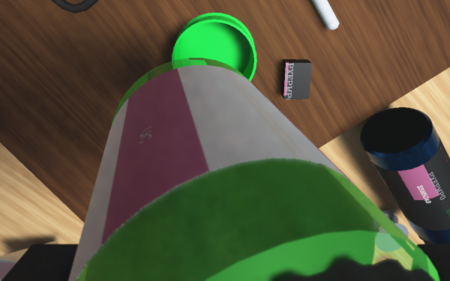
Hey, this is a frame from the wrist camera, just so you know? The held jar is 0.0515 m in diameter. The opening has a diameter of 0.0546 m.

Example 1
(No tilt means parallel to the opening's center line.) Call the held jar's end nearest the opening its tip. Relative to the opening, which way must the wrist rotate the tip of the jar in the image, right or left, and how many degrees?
Right, 13.2 degrees

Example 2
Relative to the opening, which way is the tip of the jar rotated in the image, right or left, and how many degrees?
Left, 13.2 degrees

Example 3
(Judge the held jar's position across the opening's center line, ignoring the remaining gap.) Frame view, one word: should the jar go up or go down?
down

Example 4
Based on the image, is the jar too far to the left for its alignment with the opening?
Yes
